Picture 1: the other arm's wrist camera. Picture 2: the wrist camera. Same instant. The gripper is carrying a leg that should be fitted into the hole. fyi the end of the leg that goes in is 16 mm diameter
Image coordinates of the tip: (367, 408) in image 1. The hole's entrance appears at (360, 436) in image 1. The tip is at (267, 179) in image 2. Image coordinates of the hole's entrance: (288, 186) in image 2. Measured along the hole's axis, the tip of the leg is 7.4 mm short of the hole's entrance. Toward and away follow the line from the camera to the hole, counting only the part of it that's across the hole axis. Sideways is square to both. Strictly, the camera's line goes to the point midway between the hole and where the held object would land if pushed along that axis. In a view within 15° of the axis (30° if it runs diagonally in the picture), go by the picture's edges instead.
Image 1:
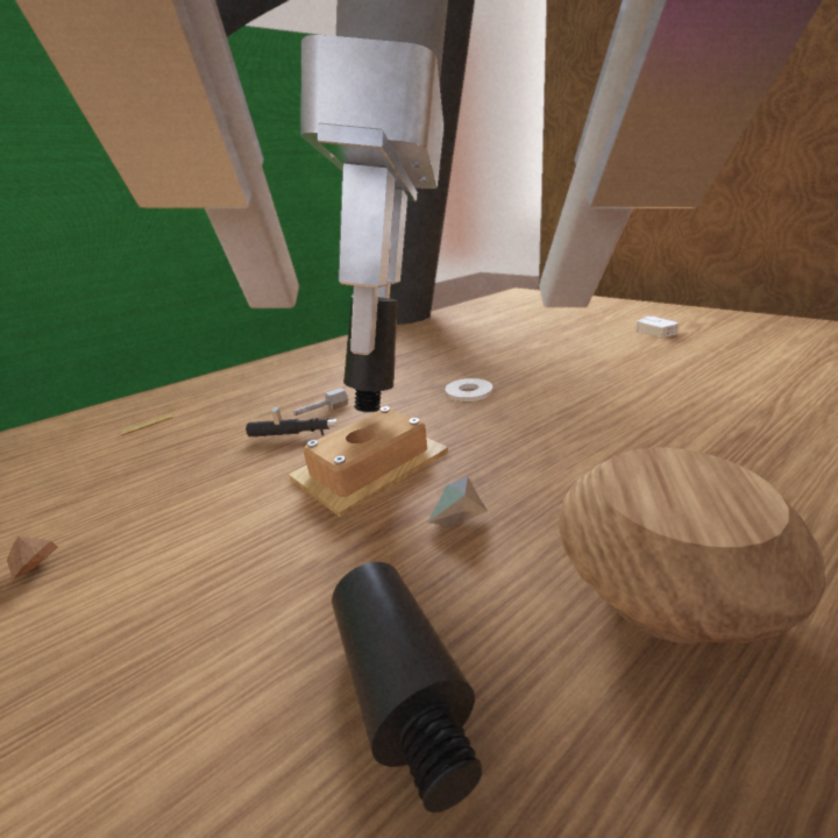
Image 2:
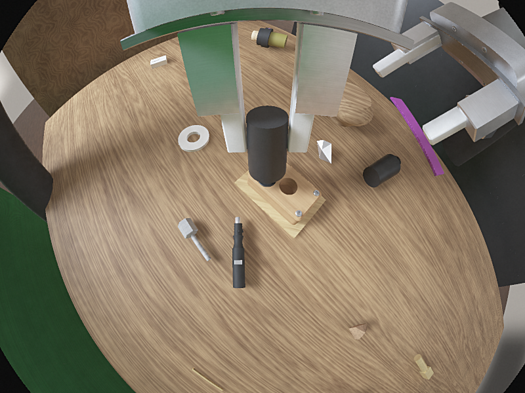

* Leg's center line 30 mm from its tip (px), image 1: (370, 359)
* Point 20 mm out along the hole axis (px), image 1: (354, 403)
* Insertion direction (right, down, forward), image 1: [0.10, 0.89, 0.45]
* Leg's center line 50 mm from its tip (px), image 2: (267, 133)
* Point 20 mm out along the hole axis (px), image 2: (294, 176)
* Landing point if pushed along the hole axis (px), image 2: (266, 183)
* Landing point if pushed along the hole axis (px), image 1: (369, 419)
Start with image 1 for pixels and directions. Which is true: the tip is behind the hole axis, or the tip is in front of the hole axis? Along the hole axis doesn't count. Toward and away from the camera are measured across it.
Behind
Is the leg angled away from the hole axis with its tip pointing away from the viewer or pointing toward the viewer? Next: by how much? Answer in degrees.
Toward, 4°
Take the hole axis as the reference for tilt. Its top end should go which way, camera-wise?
Toward the camera.
